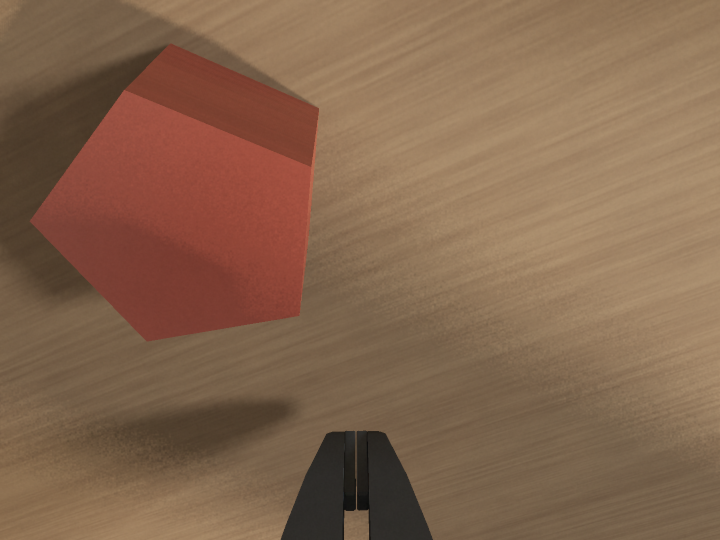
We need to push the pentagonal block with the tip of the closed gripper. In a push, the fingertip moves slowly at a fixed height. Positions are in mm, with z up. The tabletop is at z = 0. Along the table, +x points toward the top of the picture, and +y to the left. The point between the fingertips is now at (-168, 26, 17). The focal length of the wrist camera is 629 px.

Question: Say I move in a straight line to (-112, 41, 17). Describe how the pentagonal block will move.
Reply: It slides, and turns counterclockwise by about 20° (seen from above).
